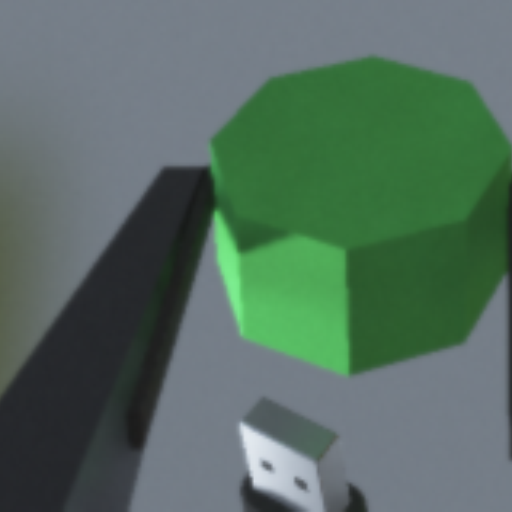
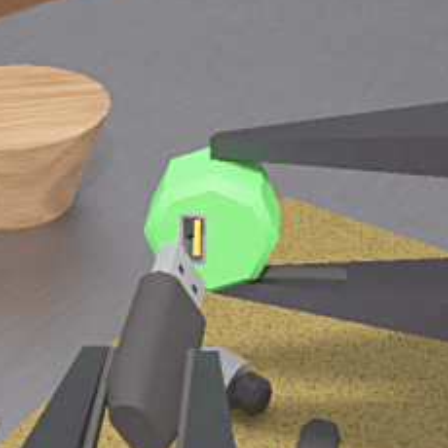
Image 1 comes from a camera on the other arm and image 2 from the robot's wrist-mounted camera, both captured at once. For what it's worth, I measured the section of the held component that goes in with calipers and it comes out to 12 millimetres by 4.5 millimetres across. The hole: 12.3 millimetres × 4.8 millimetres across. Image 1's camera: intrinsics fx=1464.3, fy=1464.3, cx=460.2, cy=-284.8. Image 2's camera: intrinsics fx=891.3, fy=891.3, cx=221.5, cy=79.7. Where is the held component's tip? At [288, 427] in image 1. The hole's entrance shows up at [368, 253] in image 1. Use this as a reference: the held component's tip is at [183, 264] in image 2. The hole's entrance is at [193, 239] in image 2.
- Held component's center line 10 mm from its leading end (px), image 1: [300, 484]
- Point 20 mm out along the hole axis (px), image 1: [371, 387]
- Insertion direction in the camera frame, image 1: [0.00, -0.93, -0.36]
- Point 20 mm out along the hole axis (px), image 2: [184, 288]
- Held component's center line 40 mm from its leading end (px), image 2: [142, 415]
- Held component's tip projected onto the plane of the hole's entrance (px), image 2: [195, 202]
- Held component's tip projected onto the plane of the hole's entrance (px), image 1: [279, 253]
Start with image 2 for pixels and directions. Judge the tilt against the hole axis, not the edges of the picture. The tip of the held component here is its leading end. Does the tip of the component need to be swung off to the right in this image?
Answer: No.
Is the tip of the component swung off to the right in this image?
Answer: Yes.
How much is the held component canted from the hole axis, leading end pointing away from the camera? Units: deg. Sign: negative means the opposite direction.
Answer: -6.0
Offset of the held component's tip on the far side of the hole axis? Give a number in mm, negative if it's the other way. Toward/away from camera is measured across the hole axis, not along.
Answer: -10
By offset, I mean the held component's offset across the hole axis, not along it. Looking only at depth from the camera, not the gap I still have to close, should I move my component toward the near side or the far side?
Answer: Toward the far side.
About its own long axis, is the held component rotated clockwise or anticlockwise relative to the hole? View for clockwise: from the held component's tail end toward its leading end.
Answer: Anticlockwise
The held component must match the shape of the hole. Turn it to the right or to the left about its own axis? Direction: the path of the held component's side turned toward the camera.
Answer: Right
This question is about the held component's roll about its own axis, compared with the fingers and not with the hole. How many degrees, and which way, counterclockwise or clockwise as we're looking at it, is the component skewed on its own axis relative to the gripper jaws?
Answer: 30.8 degrees counterclockwise
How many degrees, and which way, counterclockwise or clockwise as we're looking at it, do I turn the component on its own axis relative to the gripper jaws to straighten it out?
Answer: 30.8 degrees clockwise
